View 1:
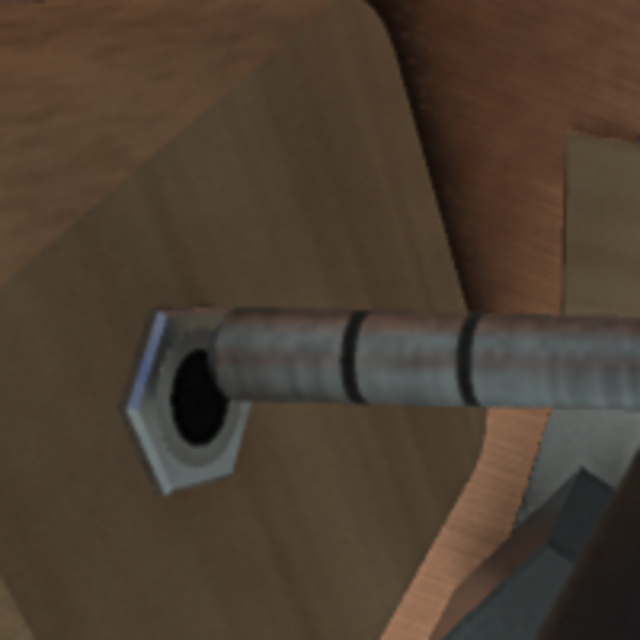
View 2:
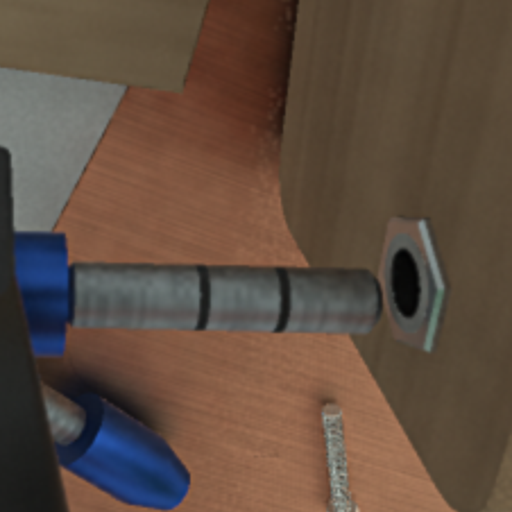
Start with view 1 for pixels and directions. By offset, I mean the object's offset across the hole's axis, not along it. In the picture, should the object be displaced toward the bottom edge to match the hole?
Yes
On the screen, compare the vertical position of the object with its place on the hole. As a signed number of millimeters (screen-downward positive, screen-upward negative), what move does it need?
+3.0 mm
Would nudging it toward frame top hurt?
Yes
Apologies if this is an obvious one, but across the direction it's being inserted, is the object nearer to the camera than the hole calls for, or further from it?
nearer
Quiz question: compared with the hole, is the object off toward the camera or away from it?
Toward it
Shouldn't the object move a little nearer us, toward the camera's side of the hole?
No
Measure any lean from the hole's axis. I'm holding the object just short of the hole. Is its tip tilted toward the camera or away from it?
Toward the camera.
